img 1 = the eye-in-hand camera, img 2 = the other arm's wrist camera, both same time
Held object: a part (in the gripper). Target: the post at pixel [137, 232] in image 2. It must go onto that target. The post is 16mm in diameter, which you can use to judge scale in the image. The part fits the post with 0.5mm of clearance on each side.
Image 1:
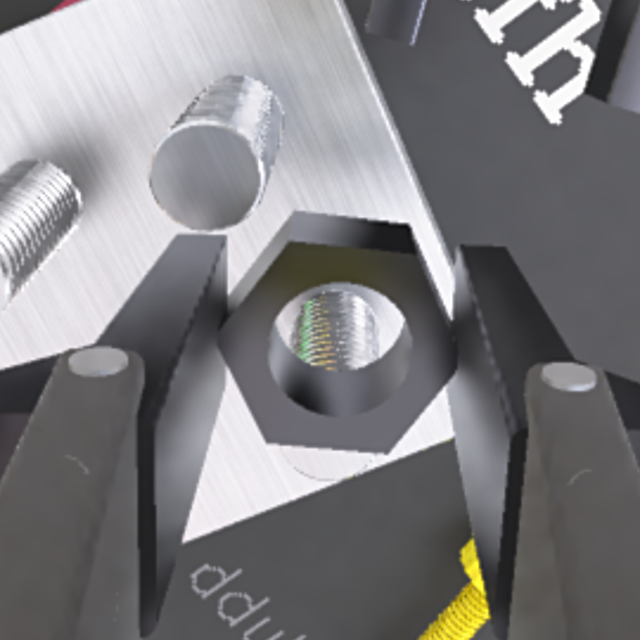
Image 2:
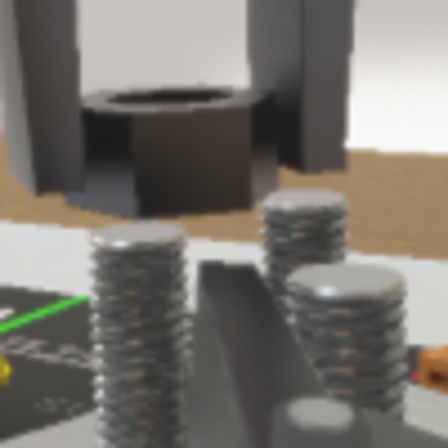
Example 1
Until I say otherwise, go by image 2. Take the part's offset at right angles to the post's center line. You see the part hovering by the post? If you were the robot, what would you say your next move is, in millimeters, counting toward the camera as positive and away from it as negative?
-22 mm

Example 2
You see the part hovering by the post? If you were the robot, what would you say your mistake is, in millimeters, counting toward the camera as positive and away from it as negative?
+22 mm

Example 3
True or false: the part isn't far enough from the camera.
True

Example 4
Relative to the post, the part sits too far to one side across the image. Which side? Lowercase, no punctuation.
right
